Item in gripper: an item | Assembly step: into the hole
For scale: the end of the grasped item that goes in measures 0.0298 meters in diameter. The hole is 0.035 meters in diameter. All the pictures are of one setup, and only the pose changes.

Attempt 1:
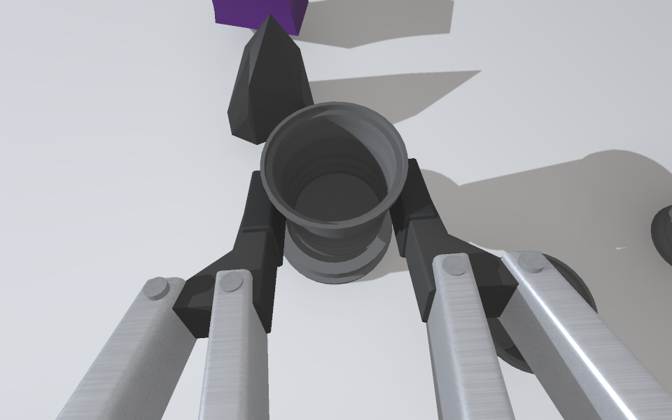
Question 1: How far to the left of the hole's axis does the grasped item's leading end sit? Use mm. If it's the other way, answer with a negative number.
-1.3
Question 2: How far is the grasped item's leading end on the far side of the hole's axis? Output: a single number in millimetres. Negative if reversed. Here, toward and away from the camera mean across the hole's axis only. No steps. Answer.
-3.0
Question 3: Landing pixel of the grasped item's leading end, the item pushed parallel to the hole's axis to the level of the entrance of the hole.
(337, 222)
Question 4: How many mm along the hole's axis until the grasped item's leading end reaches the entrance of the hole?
12.8 mm

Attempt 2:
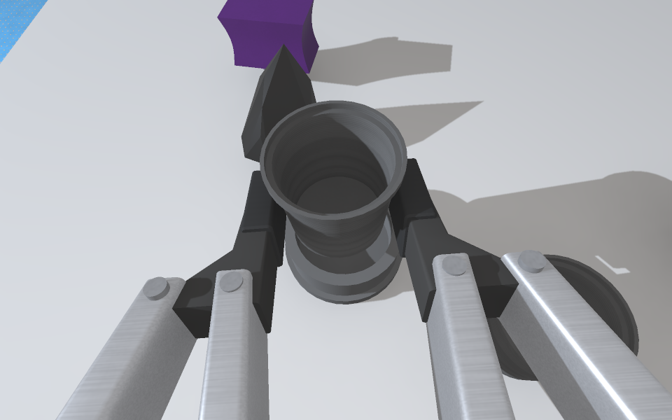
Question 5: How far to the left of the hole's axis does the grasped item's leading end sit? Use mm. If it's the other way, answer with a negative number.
+1.5
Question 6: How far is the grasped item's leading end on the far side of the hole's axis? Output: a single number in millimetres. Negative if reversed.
-1.5
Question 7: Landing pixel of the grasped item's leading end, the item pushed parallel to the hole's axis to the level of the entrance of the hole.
(339, 231)
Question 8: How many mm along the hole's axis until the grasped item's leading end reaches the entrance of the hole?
13.0 mm
